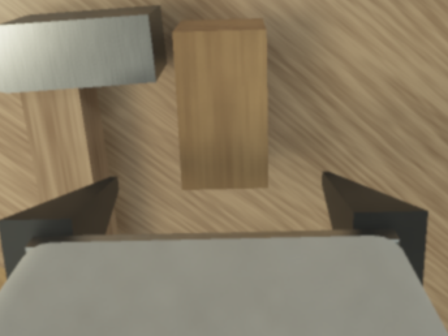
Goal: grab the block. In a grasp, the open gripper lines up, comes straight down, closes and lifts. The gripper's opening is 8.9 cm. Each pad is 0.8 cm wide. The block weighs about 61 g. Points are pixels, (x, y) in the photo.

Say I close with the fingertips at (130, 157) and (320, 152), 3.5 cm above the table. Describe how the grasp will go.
The fingers miss it, and close on air.
